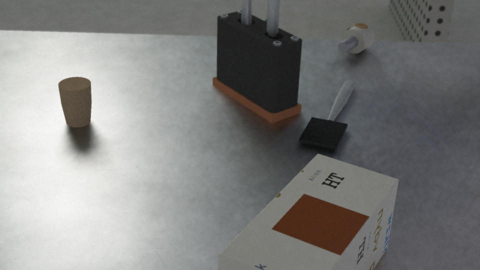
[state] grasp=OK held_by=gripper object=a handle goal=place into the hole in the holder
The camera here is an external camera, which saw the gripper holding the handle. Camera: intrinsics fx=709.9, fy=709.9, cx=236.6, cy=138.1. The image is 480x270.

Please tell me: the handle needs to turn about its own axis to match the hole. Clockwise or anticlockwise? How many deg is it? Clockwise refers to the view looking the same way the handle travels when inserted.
Hard to tell from this view: somewhere between 13° clockwise and 24° anticlockwise. A closer look or another angle would help.

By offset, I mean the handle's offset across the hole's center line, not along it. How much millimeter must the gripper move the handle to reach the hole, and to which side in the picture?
1.6 mm to the right

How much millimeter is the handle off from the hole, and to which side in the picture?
1.6 mm to the left
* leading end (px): [272, 35]
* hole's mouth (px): [274, 35]
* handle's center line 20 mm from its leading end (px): [273, 11]
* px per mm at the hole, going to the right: 1.2
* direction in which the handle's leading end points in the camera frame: [-0.02, 0.86, 0.51]
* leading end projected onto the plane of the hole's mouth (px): [272, 35]
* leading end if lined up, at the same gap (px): [274, 35]
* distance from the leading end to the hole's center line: 2.0 mm
